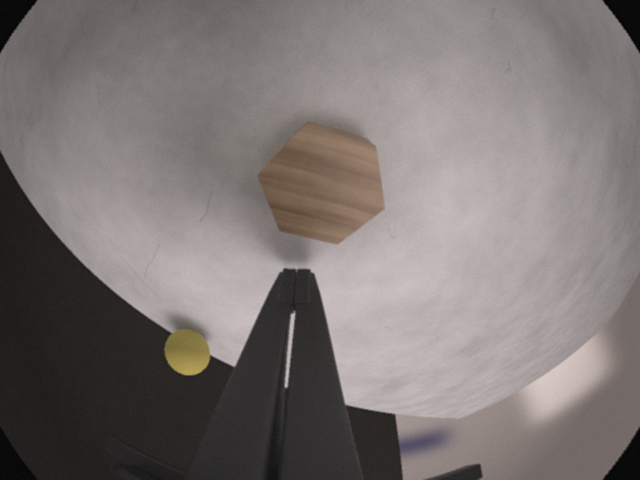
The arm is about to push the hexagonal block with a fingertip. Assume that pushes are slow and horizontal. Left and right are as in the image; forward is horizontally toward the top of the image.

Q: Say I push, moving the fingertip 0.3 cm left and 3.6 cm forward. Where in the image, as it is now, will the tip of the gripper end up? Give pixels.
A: (284, 210)

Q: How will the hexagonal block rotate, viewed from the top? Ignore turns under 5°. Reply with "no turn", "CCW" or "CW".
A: CW
